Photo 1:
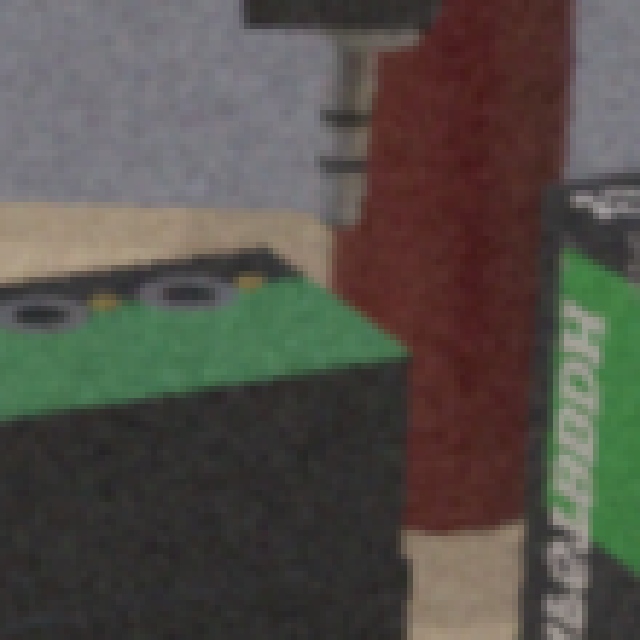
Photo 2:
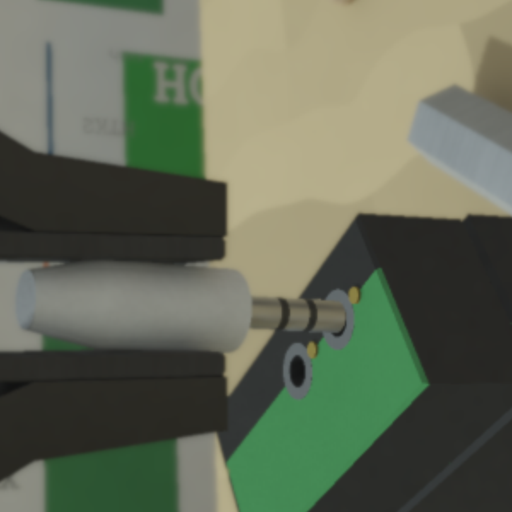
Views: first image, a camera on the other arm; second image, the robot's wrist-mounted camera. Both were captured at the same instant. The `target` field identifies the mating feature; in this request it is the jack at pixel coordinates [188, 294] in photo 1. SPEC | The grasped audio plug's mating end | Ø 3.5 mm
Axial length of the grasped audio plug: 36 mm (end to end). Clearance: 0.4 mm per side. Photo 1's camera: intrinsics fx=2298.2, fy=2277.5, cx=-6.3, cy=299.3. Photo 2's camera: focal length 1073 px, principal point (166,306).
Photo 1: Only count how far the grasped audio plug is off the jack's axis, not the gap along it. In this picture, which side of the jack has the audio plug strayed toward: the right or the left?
It has strayed toward the right.

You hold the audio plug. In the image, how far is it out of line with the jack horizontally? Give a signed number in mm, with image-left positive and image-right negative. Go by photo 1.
-10.5 mm

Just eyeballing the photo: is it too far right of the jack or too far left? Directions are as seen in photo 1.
It's too far right.

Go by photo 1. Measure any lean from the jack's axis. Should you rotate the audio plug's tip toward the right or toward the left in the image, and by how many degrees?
Toward the right, 4°

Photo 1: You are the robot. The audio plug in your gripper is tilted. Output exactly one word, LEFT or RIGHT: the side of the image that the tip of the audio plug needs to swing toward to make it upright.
RIGHT

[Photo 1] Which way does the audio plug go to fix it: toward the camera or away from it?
Away from the camera, 1.8 mm.
